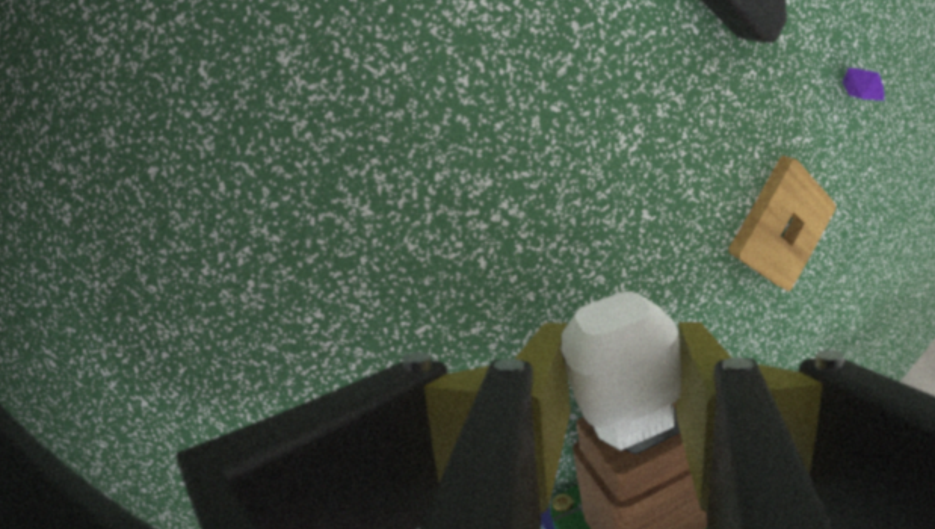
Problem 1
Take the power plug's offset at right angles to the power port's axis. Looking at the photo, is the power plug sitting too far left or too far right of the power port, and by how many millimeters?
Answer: Too far left, 2 mm

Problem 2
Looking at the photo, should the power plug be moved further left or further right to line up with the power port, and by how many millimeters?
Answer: Further right, 2 mm

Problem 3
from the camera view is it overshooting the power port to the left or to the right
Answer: to the left

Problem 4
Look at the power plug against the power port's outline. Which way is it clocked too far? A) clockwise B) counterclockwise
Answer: A

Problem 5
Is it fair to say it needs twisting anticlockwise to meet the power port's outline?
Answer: Yes

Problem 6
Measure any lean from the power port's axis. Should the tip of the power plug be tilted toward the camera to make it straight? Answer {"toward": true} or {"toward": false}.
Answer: {"toward": true}

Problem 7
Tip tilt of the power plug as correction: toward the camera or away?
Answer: As correction, the tip should be tilted 4° toward the camera.

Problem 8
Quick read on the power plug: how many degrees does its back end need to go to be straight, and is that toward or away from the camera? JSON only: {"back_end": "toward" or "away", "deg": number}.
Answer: {"back_end": "away", "deg": 4}

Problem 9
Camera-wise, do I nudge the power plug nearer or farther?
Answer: farther

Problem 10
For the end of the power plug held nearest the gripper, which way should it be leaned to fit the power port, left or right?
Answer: right
